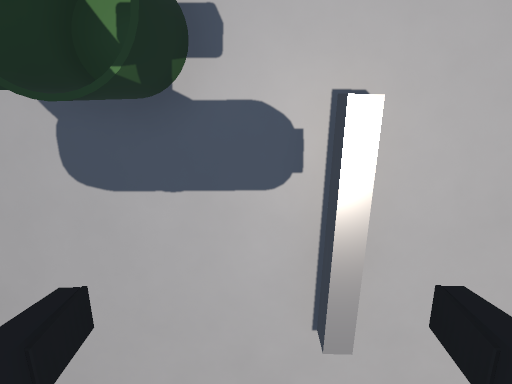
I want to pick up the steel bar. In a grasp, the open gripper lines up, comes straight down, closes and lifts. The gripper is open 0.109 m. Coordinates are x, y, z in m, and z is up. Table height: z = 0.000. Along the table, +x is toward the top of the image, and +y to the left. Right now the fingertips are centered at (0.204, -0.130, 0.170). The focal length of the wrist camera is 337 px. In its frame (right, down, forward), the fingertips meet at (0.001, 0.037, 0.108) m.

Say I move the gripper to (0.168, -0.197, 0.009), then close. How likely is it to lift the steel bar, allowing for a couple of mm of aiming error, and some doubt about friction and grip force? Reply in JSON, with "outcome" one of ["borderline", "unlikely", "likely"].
{"outcome": "likely"}

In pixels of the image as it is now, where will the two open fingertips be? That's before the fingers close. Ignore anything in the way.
(274, 225) and (409, 225)

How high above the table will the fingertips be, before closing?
0.009 m
